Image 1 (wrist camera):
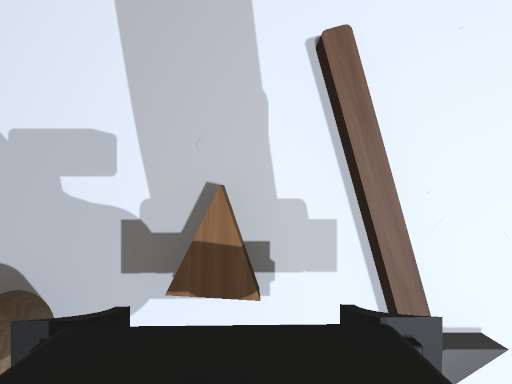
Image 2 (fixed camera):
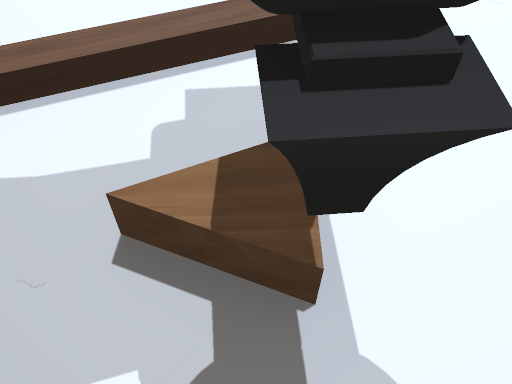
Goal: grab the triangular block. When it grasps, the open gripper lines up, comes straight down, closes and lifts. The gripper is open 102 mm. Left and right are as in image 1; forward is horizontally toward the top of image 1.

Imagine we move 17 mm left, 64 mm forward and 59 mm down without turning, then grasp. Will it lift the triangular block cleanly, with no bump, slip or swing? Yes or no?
Yes

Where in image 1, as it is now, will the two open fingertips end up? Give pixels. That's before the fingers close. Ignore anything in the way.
[139, 188] and [288, 188]
